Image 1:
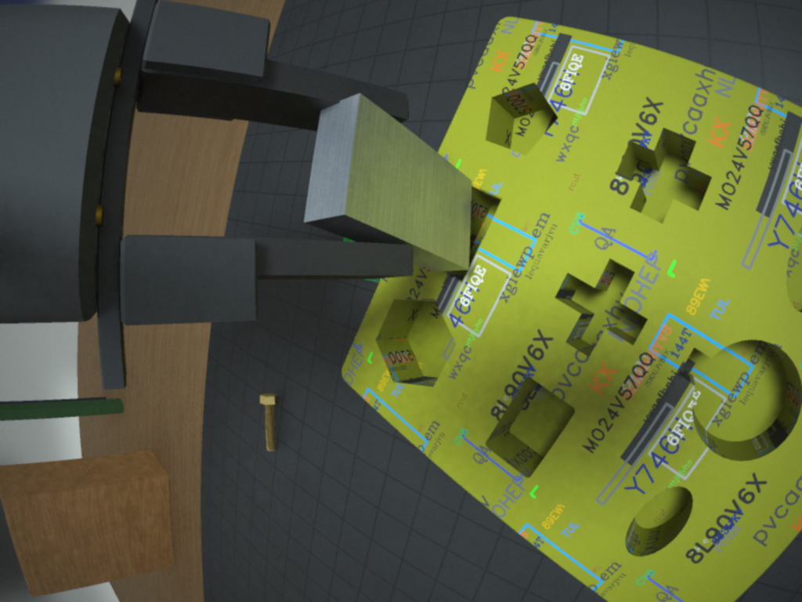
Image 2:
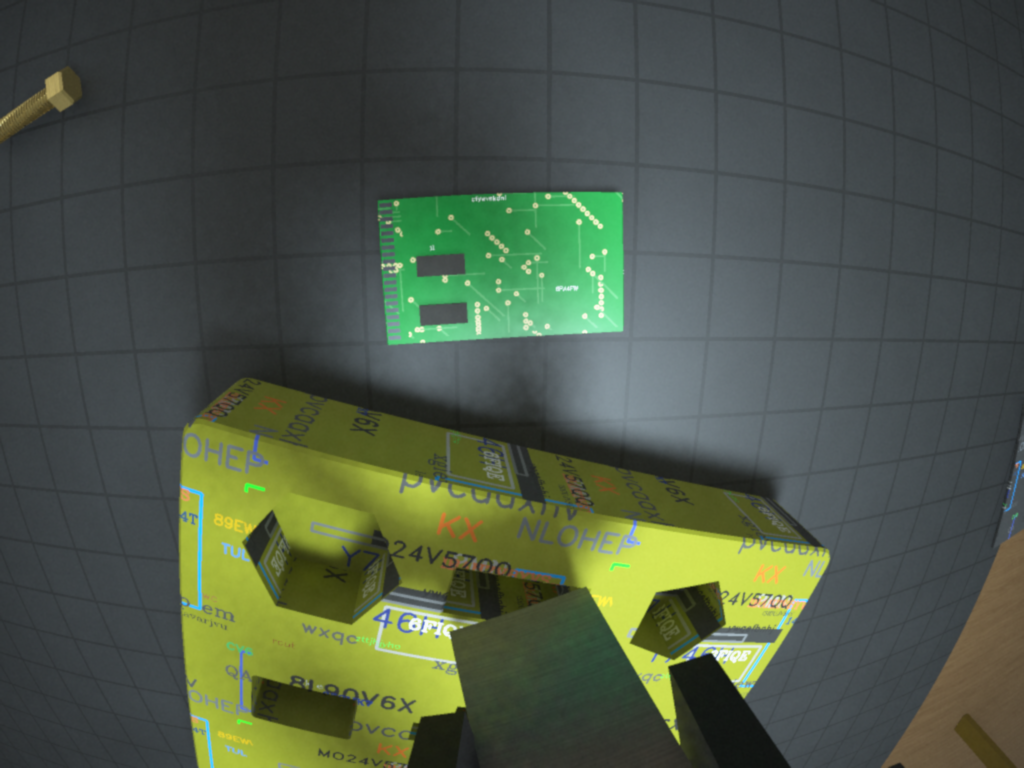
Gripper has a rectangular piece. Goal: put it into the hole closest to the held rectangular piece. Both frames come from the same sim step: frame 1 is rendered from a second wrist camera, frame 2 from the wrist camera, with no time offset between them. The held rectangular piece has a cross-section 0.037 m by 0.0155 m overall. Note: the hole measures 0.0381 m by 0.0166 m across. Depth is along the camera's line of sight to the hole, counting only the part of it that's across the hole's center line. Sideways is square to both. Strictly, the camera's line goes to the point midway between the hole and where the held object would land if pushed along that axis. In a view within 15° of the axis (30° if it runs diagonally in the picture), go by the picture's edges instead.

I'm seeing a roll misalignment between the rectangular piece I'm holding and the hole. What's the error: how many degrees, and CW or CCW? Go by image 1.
30.0° CCW
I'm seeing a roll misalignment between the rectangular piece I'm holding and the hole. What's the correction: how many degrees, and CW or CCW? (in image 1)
30.0° CW
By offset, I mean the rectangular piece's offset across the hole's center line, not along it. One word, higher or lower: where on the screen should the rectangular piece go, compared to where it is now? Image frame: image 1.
lower
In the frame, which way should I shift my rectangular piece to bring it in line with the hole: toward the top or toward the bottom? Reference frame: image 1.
bottom
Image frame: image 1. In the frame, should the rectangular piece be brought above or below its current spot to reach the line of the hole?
Below
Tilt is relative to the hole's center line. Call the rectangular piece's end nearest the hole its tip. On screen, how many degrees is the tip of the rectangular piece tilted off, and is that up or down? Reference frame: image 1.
6.7°, down
